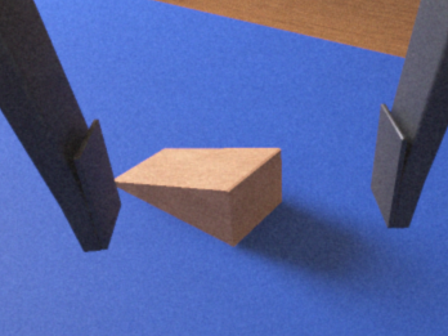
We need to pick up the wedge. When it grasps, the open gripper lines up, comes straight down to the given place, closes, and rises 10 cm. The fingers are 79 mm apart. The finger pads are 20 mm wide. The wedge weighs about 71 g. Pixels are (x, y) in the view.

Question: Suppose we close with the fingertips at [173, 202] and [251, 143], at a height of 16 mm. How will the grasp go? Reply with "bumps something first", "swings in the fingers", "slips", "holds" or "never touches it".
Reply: holds
